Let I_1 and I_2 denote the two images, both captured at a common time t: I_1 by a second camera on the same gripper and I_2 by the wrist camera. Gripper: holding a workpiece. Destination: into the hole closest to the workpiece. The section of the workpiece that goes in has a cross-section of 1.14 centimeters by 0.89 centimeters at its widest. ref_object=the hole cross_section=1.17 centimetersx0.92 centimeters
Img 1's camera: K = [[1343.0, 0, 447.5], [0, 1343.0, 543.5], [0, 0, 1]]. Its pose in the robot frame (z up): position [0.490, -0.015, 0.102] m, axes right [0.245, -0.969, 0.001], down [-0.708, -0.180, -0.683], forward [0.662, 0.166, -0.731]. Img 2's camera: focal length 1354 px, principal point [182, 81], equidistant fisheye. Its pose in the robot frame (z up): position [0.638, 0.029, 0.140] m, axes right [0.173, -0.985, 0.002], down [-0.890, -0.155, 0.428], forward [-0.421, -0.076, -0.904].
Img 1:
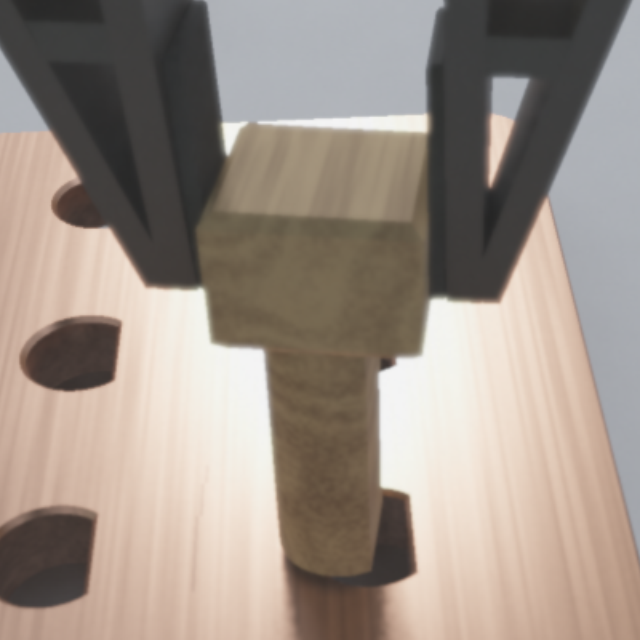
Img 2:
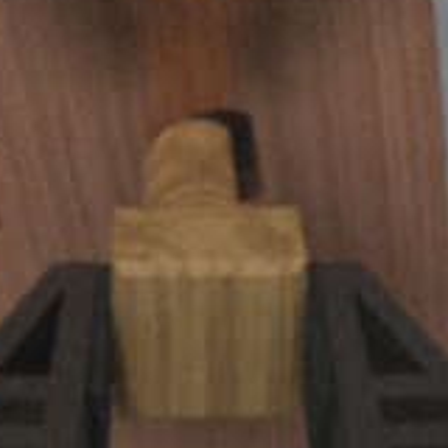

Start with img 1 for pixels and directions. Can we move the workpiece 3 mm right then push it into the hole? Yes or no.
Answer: No. Swing the workpiece's tail end 4.2 degrees toward the camera, pivoting on its tip. Roll it 9.2 degrees counterclockwise, as seen from its tail end. Then make that move, and slide it straight in.
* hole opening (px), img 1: [371, 535]
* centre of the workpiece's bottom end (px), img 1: [341, 533]
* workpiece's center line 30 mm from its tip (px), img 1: [328, 241]
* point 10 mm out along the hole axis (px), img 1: [366, 455]
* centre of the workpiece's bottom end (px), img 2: [197, 169]
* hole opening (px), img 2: [222, 162]
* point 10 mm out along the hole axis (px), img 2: [225, 210]
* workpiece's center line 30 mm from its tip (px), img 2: [206, 312]
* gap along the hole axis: 1 mm
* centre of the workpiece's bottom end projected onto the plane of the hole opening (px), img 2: [197, 166]
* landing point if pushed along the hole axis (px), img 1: [341, 537]
